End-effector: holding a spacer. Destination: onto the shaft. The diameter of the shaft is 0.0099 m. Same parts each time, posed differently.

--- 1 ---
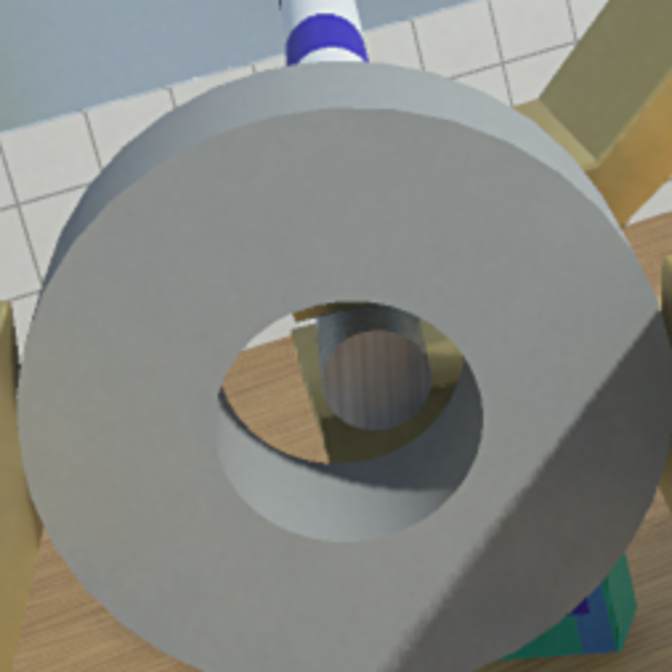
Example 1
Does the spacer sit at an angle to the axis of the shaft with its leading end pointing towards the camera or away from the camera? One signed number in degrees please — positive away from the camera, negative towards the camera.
0
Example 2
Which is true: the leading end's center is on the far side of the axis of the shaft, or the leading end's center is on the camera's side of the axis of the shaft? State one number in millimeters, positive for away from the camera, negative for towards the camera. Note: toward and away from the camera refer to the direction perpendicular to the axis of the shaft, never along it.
-3.3
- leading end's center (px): (340, 354)
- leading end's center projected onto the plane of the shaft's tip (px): (340, 352)
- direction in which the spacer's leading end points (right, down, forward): [-0.06, -0.40, 0.91]
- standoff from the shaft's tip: 0.4 mm

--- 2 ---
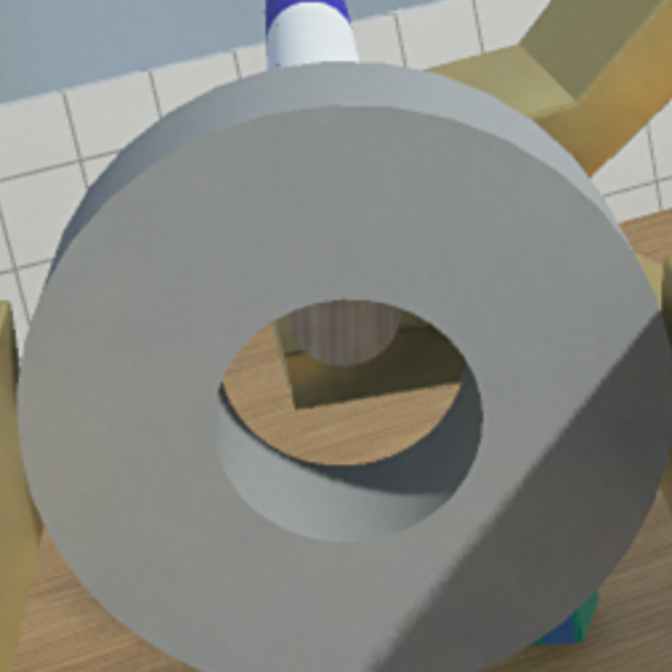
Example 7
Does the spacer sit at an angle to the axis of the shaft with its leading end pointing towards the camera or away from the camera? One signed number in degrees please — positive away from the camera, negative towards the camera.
1
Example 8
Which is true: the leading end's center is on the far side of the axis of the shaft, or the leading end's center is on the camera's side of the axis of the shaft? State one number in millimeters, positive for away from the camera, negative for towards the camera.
3.5
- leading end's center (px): (342, 355)
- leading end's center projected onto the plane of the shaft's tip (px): (342, 352)
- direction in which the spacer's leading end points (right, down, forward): [-0.04, -0.39, 0.92]
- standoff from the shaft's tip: 0.7 mm

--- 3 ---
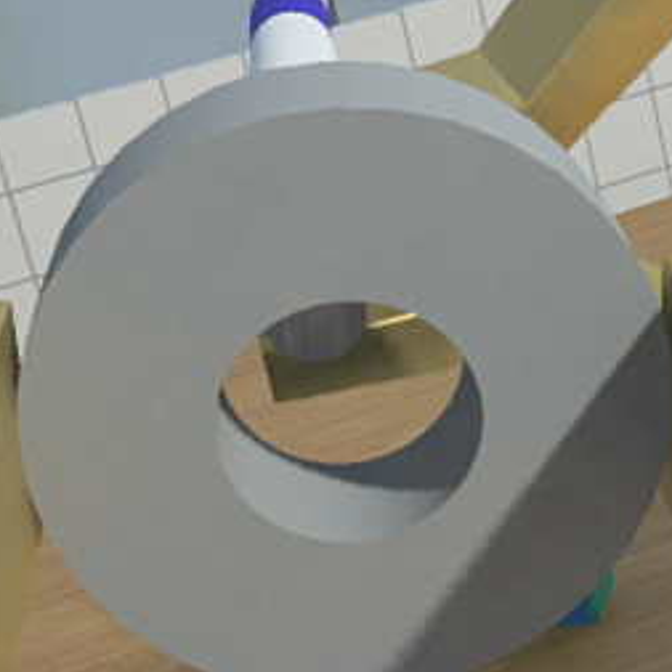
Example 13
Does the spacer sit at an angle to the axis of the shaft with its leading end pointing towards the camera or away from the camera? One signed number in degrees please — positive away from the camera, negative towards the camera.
0
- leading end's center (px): (341, 354)
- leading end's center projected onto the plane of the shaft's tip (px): (336, 312)
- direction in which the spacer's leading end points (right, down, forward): [-0.06, -0.40, 0.91]
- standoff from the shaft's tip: 9.3 mm

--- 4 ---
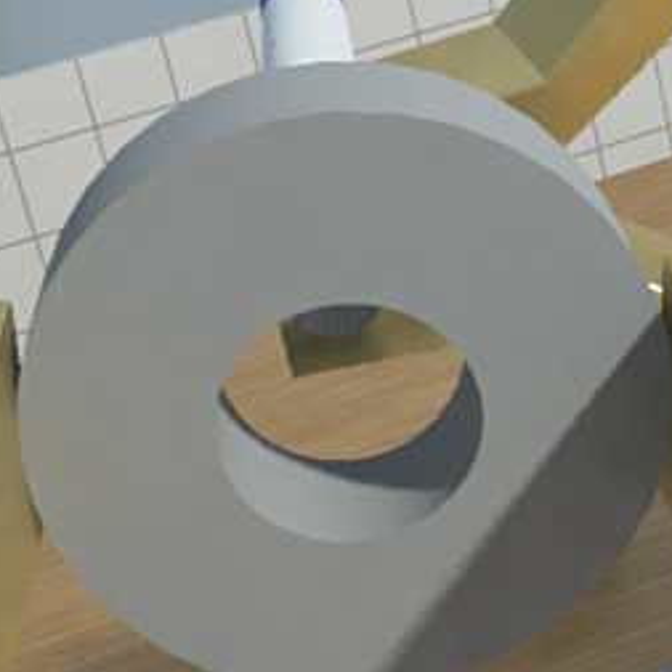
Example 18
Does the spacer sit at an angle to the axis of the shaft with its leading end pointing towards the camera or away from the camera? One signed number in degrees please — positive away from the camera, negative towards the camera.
0
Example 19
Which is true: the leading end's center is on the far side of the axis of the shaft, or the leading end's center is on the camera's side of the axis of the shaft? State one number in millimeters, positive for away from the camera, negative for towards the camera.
1.4
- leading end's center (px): (341, 352)
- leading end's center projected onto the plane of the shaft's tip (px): (335, 302)
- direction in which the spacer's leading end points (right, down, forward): [-0.06, -0.42, 0.90]
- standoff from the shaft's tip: 10.6 mm

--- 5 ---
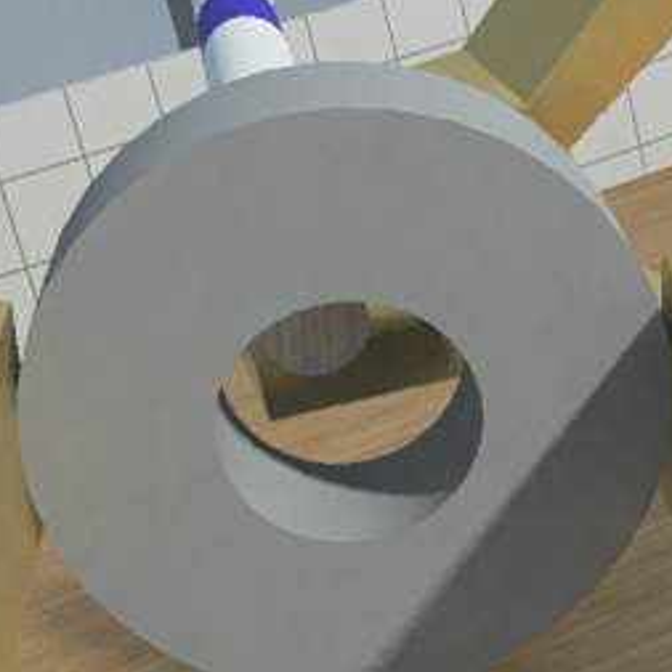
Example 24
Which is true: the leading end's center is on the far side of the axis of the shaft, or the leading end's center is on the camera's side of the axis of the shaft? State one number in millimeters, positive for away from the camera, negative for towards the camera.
1.8
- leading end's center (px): (341, 354)
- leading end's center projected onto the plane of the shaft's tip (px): (336, 339)
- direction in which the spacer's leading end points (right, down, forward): [-0.06, -0.40, 0.91]
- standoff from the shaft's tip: 3.3 mm

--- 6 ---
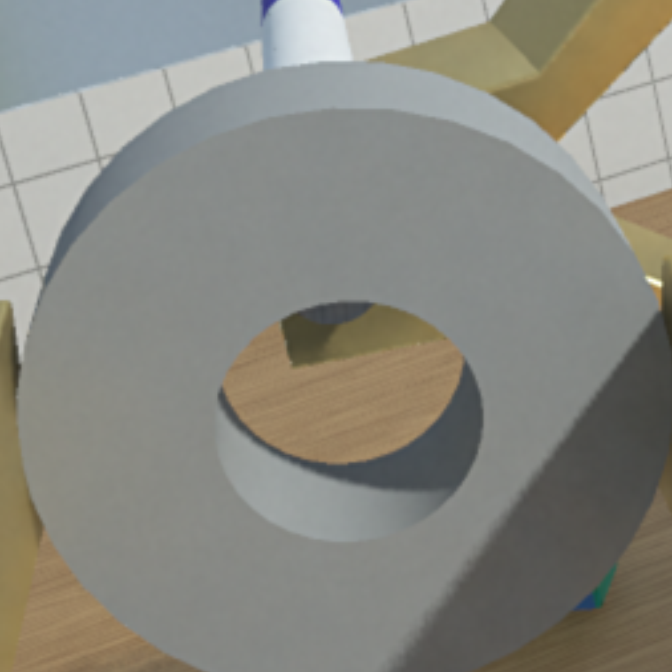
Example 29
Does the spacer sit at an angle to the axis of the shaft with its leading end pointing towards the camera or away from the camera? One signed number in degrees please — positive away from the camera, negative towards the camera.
0
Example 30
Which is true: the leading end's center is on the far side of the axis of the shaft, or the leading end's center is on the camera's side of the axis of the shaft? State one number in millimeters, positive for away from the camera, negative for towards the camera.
1.8
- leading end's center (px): (341, 354)
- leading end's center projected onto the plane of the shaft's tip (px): (334, 294)
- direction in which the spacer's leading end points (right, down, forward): [-0.06, -0.41, 0.91]
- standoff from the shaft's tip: 13.6 mm
